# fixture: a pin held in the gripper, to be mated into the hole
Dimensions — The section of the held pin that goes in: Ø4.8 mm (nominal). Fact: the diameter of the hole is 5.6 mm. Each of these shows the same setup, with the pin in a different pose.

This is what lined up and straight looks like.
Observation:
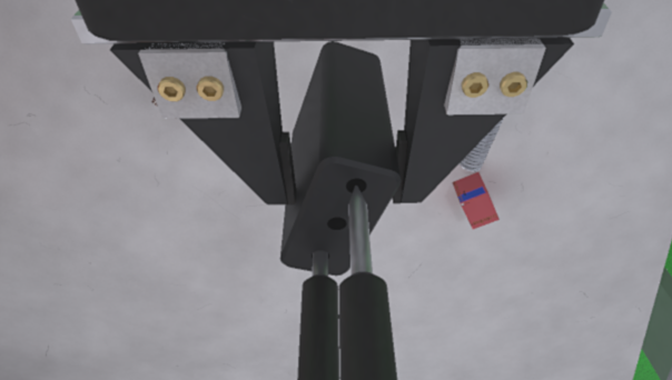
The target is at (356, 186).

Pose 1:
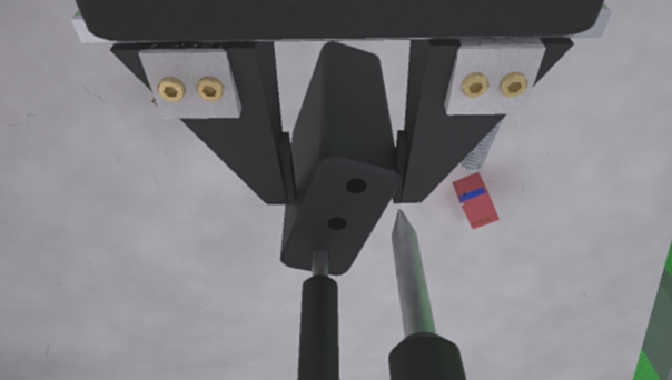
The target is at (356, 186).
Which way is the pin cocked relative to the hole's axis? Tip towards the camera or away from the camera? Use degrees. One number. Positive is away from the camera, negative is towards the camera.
4.2
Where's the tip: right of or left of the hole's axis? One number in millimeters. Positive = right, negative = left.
9.2

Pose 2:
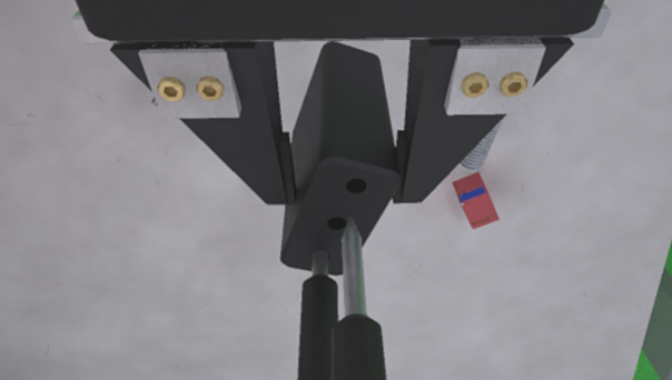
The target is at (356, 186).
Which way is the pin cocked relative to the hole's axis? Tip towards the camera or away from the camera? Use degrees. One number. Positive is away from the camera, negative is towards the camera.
0.0
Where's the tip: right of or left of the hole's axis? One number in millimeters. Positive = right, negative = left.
-2.0

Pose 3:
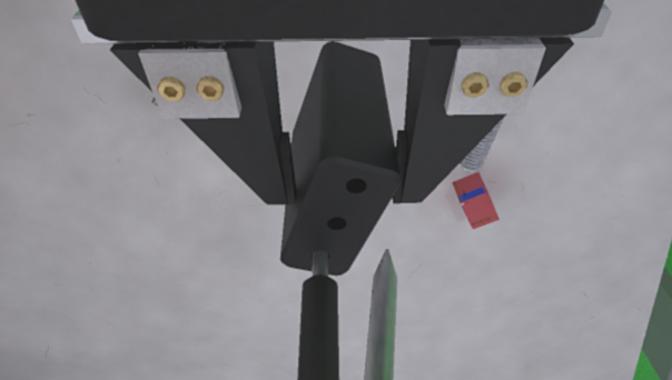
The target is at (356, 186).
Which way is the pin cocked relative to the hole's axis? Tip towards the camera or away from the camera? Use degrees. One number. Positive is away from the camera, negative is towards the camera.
2.5
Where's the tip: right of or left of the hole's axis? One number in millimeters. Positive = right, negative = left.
5.8

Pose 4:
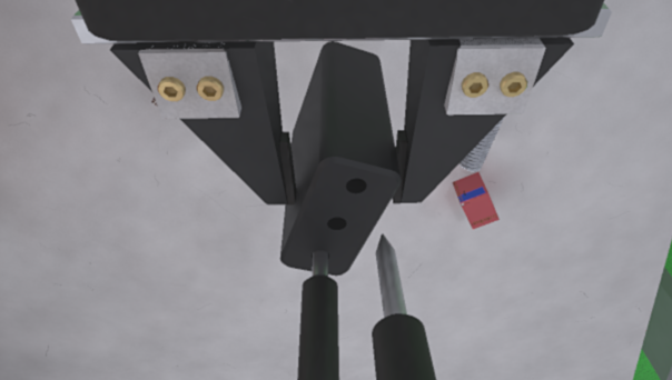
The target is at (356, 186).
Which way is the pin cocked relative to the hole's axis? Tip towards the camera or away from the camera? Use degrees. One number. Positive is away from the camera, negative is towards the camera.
12.7
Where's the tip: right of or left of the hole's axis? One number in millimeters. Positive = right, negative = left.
5.6

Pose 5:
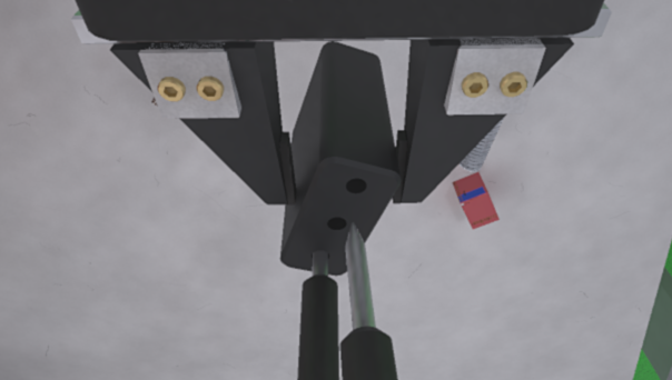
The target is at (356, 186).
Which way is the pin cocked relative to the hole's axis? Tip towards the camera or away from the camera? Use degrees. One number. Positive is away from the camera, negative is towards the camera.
-1.2
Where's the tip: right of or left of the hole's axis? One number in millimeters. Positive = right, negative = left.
-1.4

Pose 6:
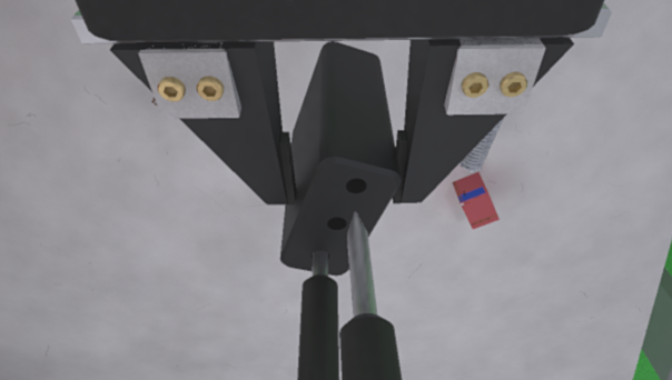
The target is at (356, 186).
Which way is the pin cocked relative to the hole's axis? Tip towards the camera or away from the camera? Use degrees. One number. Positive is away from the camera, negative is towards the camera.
1.1
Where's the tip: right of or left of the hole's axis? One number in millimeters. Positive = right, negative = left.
-0.7
